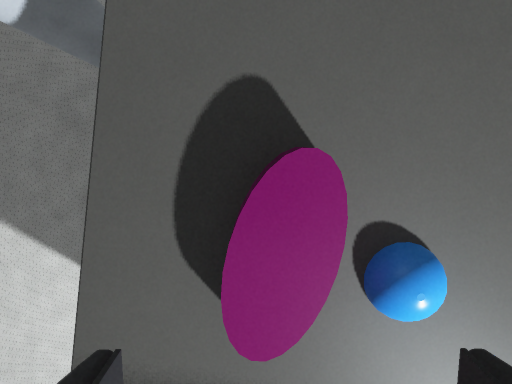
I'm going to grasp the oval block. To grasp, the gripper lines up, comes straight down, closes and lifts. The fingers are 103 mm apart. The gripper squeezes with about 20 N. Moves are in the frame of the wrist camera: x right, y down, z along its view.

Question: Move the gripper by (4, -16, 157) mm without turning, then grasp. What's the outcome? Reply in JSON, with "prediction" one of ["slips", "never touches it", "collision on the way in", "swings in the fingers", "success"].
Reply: {"prediction": "success"}

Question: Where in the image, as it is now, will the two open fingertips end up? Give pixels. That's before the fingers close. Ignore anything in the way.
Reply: (207, 242) and (342, 241)

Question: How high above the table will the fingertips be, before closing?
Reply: 8 mm

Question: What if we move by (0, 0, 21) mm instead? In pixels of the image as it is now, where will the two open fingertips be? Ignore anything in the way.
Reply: (143, 340) and (423, 340)

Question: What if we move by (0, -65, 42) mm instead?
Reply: (160, 167) and (400, 166)

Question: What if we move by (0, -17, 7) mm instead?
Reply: (131, 306) and (444, 305)

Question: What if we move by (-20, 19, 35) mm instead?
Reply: (106, 371) and (357, 371)

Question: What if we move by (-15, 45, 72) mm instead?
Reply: (147, 383) and (346, 383)

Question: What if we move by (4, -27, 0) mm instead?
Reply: (136, 280) and (471, 279)
